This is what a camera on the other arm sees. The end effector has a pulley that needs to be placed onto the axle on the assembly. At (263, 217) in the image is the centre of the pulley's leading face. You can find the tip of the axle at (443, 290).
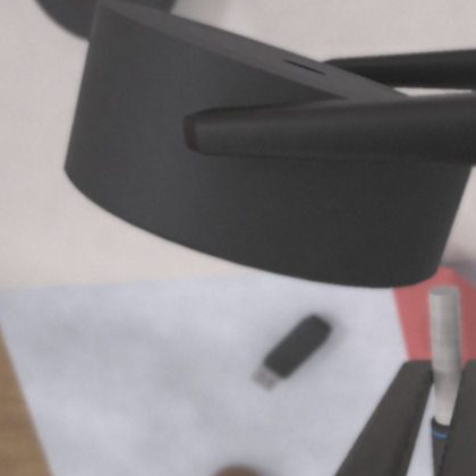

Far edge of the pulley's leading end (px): (275, 183)
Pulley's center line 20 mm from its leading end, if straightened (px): (243, 65)

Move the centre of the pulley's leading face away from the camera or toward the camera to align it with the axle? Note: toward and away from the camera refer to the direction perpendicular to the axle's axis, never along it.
Away

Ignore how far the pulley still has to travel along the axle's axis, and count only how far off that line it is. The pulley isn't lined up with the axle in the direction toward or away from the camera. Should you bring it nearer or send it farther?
Farther
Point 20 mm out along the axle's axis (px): (438, 175)
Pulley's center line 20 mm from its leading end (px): (303, 73)
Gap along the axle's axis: 19.9 mm
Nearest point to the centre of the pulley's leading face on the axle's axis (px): (438, 175)
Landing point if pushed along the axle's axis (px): (281, 350)
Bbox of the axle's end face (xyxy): [428, 284, 459, 295]

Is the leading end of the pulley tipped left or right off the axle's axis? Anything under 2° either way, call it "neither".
Left
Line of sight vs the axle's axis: 70°
